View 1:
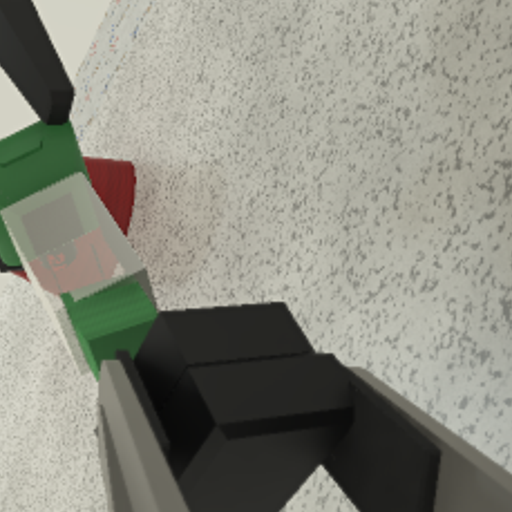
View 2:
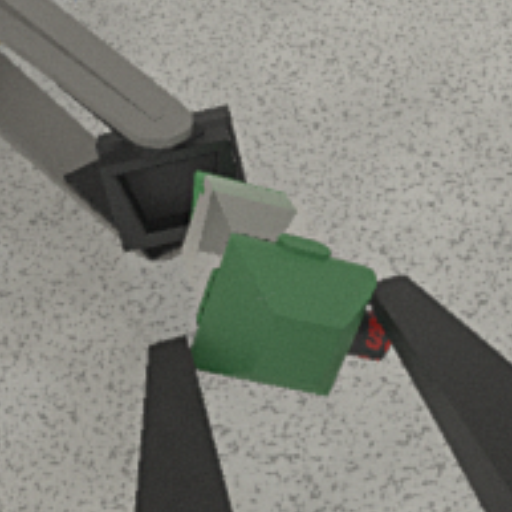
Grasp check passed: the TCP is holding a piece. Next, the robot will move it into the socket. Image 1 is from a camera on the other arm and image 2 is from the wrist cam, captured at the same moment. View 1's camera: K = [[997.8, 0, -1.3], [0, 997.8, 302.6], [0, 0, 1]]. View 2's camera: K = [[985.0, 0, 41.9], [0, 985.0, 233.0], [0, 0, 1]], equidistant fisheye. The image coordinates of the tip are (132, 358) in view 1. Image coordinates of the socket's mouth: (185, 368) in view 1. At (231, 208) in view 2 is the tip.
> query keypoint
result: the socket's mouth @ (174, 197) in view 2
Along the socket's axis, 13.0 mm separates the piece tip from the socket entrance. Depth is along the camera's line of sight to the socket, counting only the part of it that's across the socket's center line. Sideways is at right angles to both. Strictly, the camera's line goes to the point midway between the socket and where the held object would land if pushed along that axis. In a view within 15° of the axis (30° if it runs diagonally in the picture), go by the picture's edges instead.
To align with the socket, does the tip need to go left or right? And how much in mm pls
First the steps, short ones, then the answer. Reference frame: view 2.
Tip at (231, 208), socket at (174, 197)
Gap along the axis ≈ 13.0 mm
Pushed straight in, it lands at (228, 187)
Its miss has a component of 54.1 px right
Scale that way ≈ 4.05 px/mm
Offset = 54.1 / 4.05 = 13.4 mm
=> left, 13.4 mm
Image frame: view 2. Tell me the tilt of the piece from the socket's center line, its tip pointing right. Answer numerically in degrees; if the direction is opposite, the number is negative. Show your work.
Tip at (231, 208)
50 mm back along its center line: (277, 307)
If it were straight, that would be at (244, 314)
The difference has a component of 33.4 px right
At about 5.28 px/mm, that's 33.4 / 5.28 = 6.3 mm
Its rear end leans asin(6.3 / 50) = 7° that way, so its tip points left
=> -7
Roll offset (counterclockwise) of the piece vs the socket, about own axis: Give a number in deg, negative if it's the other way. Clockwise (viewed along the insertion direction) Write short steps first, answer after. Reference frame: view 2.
Across its tip, its midline runs from (189, 198) to (271, 218)
Matched to the socket, that would run from (188, 220) to (273, 197)
So it's rolled about 31° clockwise
=> -31
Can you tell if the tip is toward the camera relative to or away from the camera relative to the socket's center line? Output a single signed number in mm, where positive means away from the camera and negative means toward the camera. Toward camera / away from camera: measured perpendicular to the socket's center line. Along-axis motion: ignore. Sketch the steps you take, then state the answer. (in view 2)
View 2: tip at (231, 208), socket at (174, 197)
View 1: tip at (132, 358), socket at (185, 368)
Let g be the gap along the axis, d the offset away from view 2's camera, and s the offset to the right in view 2
s ≈ 13.4 mm
In view 2 it looks 2.6 mm out along the axis: 0.39 g + 0.92 d - 0.07 s = 2.6
In view 1 it looks 6.1 mm out along the axis: 0.88 g - 0.23 d - 0.42 s = 6.1
Solving: g = 12.9 mm, d = -1.6 mm
=> -1.6
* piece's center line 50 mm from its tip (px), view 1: (39, 202)
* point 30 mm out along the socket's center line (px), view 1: (120, 243)
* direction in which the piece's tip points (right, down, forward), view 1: [0.32, 0.66, -0.68]
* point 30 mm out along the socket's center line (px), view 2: (174, 249)
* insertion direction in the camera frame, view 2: [0.12, -0.42, 0.90]
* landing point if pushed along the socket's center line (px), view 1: (160, 414)
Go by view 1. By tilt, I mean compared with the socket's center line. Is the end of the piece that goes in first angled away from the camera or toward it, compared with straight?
toward
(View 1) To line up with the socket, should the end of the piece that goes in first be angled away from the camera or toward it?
away
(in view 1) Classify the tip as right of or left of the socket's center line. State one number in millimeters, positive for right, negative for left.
-7.5
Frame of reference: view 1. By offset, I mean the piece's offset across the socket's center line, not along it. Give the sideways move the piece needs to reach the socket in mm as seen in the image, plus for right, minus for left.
+7.5 mm
